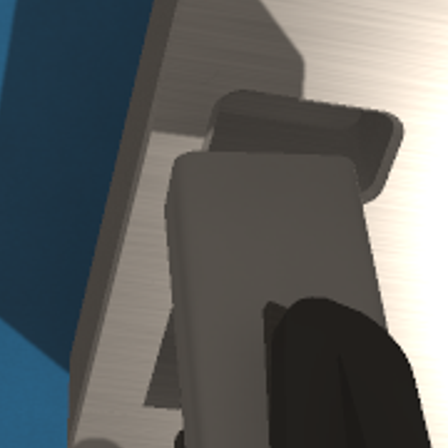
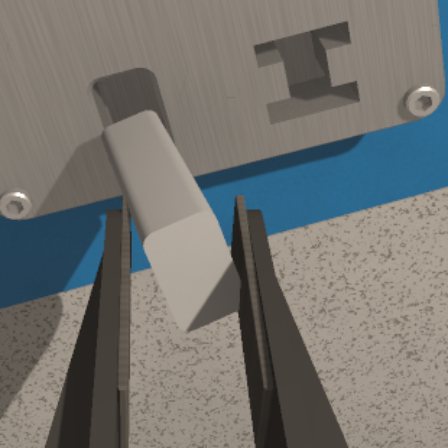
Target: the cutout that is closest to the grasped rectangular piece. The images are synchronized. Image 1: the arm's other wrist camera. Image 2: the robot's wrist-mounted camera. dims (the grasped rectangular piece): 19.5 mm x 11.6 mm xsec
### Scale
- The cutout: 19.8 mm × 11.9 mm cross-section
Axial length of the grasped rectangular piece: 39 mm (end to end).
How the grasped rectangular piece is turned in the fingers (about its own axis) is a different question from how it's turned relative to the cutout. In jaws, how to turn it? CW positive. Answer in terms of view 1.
+20°
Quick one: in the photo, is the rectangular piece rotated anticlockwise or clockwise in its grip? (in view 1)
It's rotated anticlockwise in its grip.
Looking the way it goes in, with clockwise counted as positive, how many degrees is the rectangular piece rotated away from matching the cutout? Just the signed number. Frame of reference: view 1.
-5
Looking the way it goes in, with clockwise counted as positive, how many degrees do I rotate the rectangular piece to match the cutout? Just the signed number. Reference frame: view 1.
+5
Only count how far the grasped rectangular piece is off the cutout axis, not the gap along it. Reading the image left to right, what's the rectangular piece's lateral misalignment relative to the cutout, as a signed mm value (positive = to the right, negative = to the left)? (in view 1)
-5 mm
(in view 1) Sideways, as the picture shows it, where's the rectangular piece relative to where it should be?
Too far left
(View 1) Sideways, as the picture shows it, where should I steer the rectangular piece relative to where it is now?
Further right
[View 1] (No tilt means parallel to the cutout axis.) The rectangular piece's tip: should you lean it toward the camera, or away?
away
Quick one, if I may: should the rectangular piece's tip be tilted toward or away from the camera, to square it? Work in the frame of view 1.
Away
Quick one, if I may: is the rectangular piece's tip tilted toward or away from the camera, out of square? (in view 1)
Toward
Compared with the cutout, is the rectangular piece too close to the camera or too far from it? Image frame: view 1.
Too close
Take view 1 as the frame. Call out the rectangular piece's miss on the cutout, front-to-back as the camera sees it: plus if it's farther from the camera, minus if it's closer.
-1 mm
